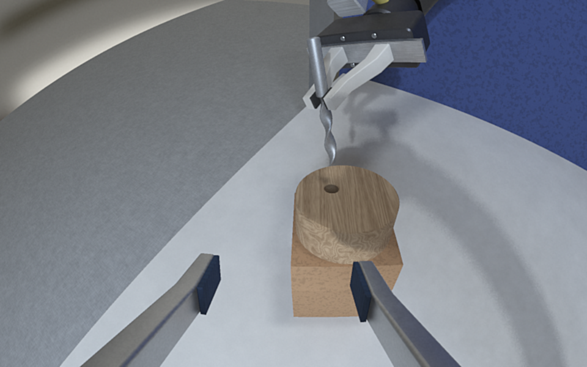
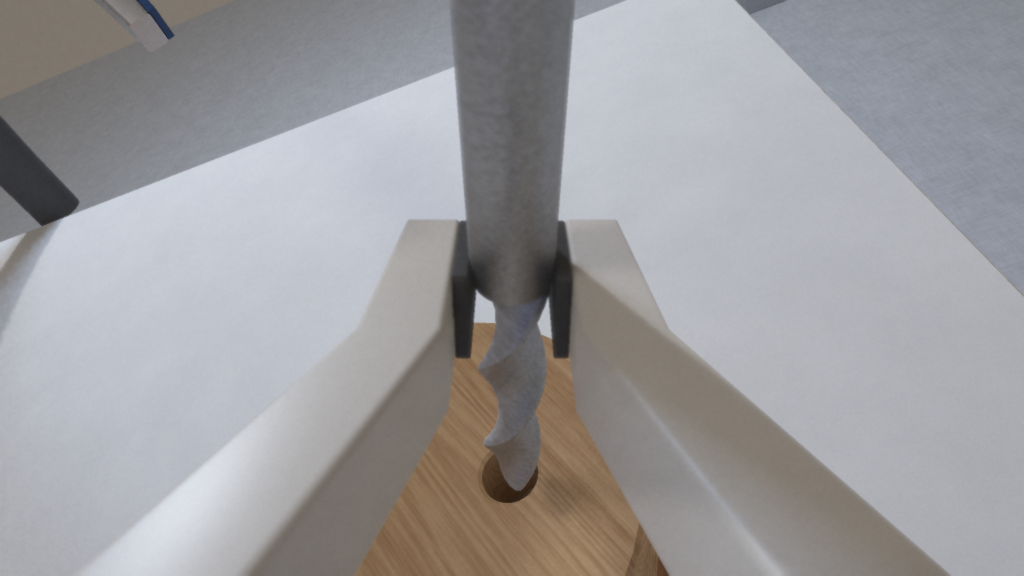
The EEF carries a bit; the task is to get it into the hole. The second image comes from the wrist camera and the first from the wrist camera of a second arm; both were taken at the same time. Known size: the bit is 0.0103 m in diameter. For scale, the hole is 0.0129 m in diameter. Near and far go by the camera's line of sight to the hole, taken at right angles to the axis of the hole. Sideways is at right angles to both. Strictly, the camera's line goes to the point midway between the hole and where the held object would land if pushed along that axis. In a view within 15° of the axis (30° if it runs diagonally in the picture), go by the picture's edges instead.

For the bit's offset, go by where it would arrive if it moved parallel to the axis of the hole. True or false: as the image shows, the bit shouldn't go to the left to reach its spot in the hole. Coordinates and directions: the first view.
True

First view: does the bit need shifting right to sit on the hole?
yes

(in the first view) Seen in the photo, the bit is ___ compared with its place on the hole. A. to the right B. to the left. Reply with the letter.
B

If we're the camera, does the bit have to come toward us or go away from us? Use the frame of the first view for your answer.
toward us

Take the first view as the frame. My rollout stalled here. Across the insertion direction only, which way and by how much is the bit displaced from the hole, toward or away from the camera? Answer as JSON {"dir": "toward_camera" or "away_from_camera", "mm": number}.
{"dir": "away_from_camera", "mm": 9.4}

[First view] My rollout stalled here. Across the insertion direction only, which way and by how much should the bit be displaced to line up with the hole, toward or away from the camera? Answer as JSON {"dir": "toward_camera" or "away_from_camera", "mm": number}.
{"dir": "toward_camera", "mm": 9.4}

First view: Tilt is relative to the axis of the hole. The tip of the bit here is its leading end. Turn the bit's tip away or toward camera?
away

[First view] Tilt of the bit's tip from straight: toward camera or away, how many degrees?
Toward, 7°

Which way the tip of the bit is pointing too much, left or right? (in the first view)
It points too much to the right.
